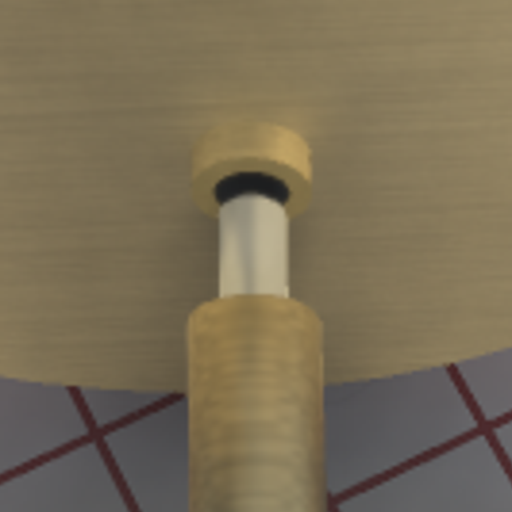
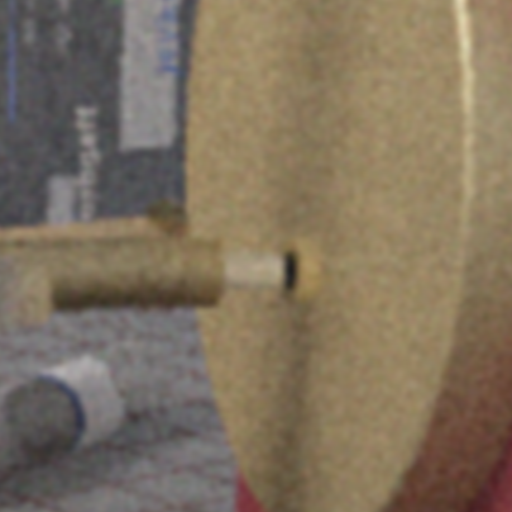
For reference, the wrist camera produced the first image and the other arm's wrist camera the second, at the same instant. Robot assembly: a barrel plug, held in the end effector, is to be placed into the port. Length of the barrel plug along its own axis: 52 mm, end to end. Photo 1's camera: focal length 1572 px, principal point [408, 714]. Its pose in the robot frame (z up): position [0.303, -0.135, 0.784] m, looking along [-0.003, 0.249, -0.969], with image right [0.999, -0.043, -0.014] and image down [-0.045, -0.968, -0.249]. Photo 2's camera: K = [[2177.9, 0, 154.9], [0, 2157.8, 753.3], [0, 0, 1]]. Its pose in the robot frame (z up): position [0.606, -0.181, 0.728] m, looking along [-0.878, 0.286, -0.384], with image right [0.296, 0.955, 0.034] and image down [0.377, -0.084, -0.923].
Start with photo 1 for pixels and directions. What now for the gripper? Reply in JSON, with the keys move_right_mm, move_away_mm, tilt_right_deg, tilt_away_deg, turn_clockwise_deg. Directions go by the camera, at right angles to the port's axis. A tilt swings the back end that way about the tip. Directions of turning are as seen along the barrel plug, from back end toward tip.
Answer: {"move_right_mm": 0.0, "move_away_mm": 0.0, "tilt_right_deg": 0, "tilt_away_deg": 0, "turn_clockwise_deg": 0}
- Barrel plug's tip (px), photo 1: [252, 206]
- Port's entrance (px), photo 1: [251, 192]
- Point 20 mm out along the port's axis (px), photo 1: [256, 414]
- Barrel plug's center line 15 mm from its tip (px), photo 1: [255, 372]
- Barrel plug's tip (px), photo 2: [281, 270]
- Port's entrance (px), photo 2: [289, 270]
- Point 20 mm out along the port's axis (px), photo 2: [164, 273]
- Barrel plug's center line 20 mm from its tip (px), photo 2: [156, 273]
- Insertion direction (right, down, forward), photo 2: [0.95, -0.08, 0.29]
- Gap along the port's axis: 1.3 mm
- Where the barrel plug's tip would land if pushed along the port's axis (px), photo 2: [289, 270]
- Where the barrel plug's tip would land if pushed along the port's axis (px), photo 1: [251, 192]
